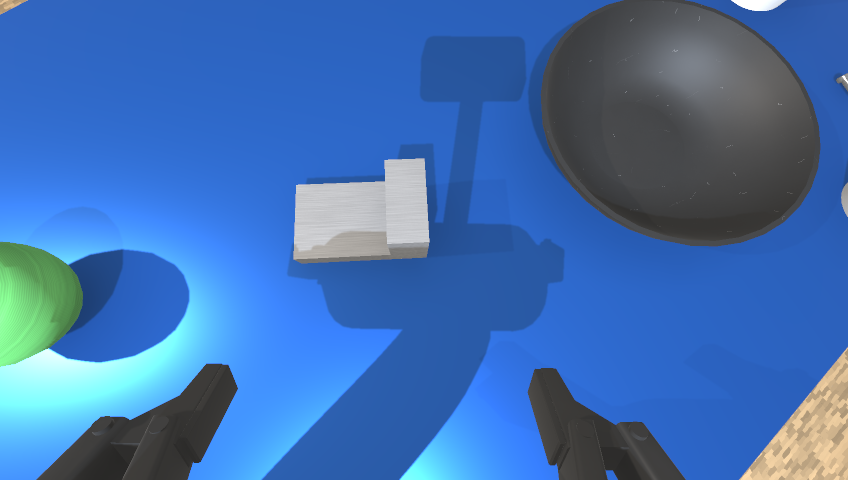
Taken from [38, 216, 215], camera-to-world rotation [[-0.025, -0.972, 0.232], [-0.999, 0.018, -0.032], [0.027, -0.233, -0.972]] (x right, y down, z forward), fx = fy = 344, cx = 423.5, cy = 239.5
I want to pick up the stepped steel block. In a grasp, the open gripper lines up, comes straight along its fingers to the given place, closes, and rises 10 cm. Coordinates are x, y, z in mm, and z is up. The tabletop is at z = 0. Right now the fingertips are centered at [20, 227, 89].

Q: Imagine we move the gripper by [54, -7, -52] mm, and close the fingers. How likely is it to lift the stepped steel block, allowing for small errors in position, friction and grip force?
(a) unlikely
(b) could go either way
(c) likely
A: b
